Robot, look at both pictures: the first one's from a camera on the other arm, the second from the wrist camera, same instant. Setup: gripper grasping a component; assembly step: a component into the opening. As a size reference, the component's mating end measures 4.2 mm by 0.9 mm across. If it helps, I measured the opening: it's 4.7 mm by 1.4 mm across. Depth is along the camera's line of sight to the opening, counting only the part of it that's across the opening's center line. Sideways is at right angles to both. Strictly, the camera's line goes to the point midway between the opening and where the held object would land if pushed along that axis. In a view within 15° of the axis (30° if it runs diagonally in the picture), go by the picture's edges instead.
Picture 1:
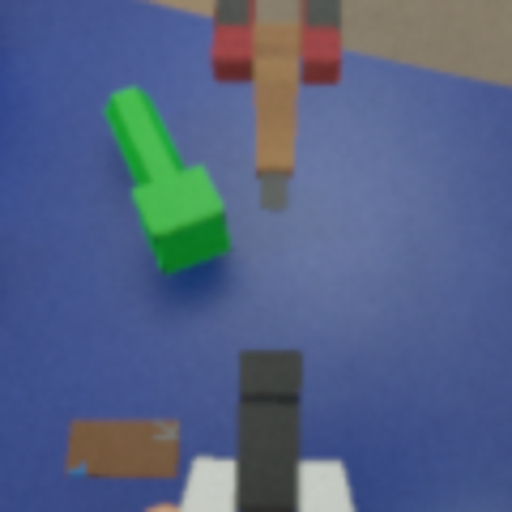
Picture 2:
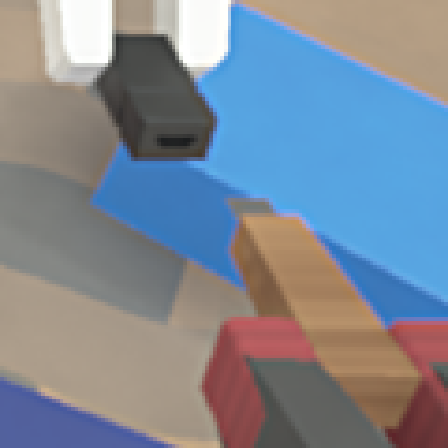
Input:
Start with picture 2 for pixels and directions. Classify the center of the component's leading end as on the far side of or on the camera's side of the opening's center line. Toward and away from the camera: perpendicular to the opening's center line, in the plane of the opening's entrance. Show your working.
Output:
Picture 2: tip at [245, 201], opening at [175, 141]
Picture 1: tip at [273, 209], opening at [270, 354]
Let g be the gap along the axis, d the offset away from picture 2's camera, and s the offset to the right in picture 2
s ≈ 3.0 mm
In picture 2 it looks 8.4 mm out along the axis: 0.56 g + 0.83 d - 0.01 s = 8.4
In picture 1 it looks 21.4 mm out along the axis: 0.97 g - 0.2 d + 0.15 s = 21.4
Solving: g = 20.8 mm, d = -3.9 mm
Final answer: Camera's side
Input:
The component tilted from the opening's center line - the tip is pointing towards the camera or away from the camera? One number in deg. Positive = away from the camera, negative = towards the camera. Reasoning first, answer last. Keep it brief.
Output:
If it were straight, the component would be seen about 38° from end-on
It's seen about 38° from end-on
Its rear end leans 38 - 38 = 0°
Final answer: 0
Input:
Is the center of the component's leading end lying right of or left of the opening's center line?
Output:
Right
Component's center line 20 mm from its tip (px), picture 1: [276, 89]
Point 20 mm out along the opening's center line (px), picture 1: [273, 226]
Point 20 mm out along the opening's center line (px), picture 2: [228, 239]
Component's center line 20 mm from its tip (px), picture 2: [317, 324]
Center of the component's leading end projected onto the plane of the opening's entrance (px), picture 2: [187, 102]
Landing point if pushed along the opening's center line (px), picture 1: [270, 345]
